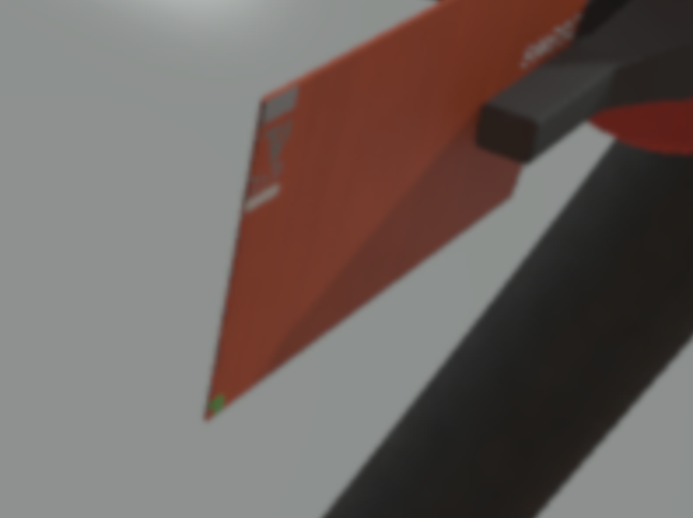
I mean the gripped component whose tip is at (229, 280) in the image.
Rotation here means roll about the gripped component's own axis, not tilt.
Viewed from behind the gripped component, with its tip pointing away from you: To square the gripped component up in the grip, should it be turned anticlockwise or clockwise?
Clockwise
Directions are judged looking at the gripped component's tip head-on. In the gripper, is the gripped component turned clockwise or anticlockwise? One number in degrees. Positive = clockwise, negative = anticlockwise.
+7.0
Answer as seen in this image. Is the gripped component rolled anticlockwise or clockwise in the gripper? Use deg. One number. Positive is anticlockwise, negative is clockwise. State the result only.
-7.0
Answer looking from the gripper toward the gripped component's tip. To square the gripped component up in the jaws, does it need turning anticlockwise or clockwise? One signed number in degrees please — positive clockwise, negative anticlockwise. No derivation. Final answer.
+7.0
